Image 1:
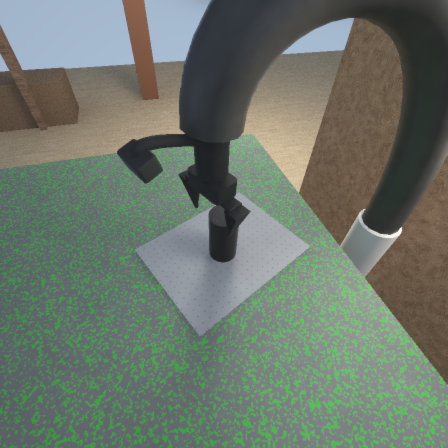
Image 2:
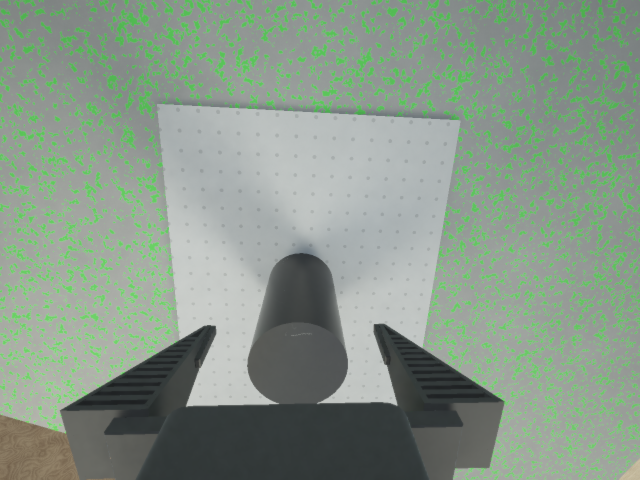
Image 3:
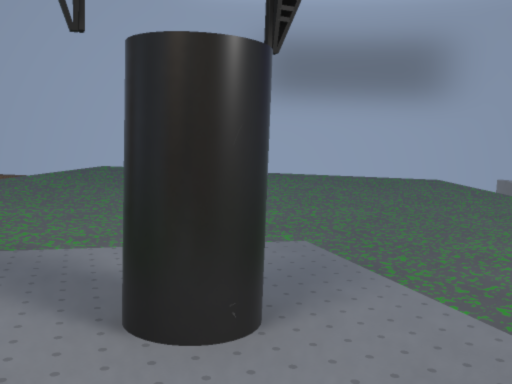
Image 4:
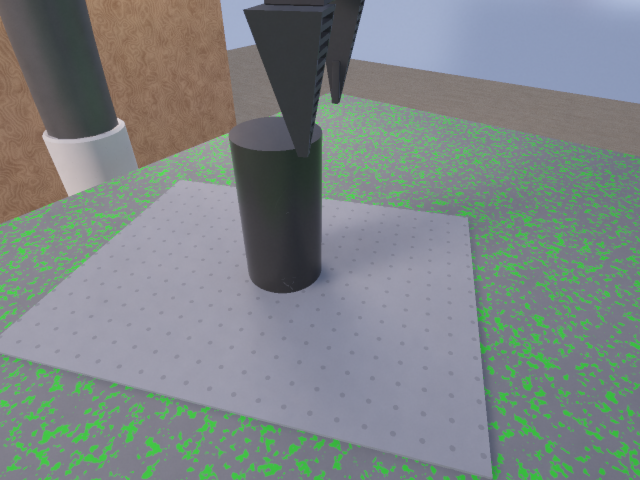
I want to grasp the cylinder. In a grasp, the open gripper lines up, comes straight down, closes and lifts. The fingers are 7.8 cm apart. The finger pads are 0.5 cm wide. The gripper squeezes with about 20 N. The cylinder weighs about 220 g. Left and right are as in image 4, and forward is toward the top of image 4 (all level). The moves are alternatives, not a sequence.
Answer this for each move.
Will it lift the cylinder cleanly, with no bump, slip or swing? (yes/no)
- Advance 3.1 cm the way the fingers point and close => no
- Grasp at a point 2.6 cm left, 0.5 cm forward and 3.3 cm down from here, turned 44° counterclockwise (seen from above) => yes
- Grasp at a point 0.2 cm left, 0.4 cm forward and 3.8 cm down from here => no
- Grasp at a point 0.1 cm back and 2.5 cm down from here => no
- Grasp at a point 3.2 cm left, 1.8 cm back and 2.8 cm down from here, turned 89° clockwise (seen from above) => no
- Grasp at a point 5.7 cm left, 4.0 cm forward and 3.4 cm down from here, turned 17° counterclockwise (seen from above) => no
